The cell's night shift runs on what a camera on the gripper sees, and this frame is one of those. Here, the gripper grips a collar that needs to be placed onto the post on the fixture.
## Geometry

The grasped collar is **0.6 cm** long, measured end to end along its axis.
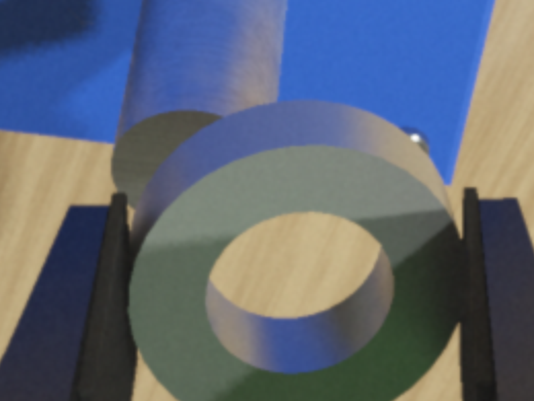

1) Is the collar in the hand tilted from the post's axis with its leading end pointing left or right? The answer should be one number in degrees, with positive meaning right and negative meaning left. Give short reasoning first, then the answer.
Leading end at [292, 241]
10 mm back along its center line: [305, 326]
If it were straight, that would be at [283, 350]
The difference has a component of 18.4 px right
At about 15.2 px/mm, that's 18.4 / 15.2 = 1.2 mm
Its back end leans asin(1.2 / 10) = 7° that way, so its leading end points left
So: -7

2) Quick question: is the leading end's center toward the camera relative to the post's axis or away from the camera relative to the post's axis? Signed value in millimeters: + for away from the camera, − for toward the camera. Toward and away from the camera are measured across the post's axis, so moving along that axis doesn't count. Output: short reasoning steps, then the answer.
Leading end at [292, 241], post at [190, 170]
Gap along the axis ≈ 10.6 mm
Pushed straight on, it lands at [300, 139]
Its miss has a component of 41.0 px toward the camera
Scale that way ≈ 10.02 px/mm
Offset = 41.0 / 10.02 = 4.1 mm
So: -4.1

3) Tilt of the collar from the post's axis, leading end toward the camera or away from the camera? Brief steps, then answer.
Leading end at [292, 241]
10 mm back along its center line: [305, 326]
If it were straight, that would be at [283, 350]
The difference has a component of 22.4 px toward the camera
At about 10.77 px/mm, that's 22.4 / 10.77 = 2.1 mm
Its back end leans asin(2.1 / 10) = 12° that way, so its leading end points away from the camera
So: Away

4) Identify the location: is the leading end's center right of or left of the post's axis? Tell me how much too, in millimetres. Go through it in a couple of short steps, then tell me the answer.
Leading end at [292, 241], post at [190, 170]
Gap along the axis ≈ 10.6 mm
Pushed straight on, it lands at [300, 139]
Its miss has a component of 105.6 px right
Scale that way ≈ 13.33 px/mm
Offset = 105.6 / 13.33 = 7.9 mm
So: Right, 7.9 mm
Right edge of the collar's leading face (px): [450, 244]
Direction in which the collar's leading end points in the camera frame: [-0.18, -0.34, 0.92]
